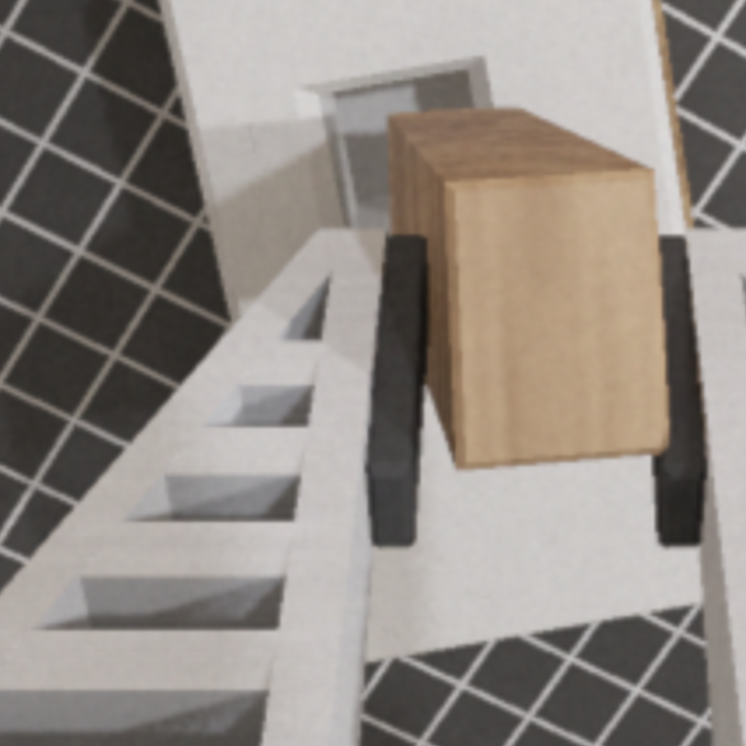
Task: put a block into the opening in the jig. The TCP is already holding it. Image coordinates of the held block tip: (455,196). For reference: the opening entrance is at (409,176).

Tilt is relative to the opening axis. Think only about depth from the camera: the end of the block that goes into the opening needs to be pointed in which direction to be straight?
Toward the camera

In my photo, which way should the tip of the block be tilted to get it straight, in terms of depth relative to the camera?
Toward the camera

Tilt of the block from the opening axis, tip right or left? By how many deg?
Left, 4 degrees

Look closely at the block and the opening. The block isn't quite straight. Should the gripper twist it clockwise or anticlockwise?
anticlockwise

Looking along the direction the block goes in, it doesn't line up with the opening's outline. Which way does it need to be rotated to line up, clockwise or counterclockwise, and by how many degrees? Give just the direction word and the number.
counterclockwise 8

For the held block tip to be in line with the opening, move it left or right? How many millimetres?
Left, 4 mm

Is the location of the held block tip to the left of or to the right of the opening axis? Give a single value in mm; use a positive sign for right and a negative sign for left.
4
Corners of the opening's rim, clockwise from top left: (316,102), (468,76), (498,247), (351,273)
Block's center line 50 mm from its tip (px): (532,288)
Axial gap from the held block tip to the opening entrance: 5 mm
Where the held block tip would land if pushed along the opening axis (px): (454,168)
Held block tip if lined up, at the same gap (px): (408,204)
